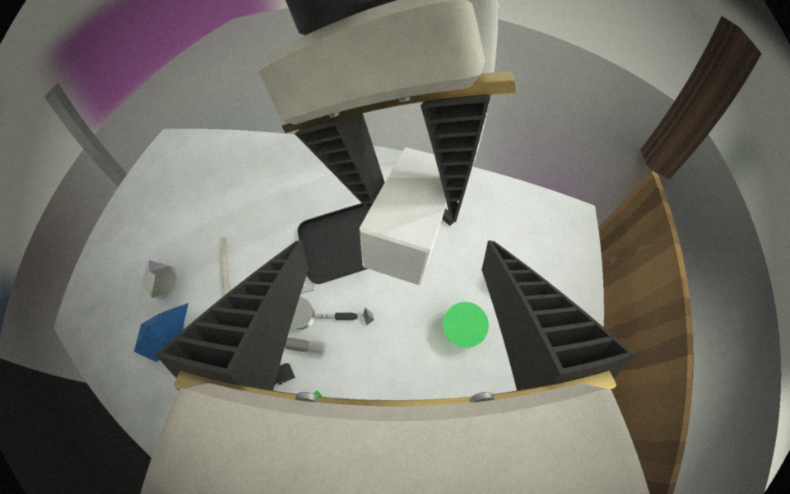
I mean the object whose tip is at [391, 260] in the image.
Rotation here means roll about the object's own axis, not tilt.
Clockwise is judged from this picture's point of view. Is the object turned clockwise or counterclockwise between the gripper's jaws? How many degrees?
22° clockwise
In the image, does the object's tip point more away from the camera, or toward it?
toward
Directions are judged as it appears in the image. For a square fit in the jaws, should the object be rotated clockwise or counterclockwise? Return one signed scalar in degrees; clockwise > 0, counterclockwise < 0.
-22
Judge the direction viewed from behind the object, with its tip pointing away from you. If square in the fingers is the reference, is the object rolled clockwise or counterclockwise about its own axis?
counterclockwise
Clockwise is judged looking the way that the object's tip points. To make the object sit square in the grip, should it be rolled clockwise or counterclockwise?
clockwise
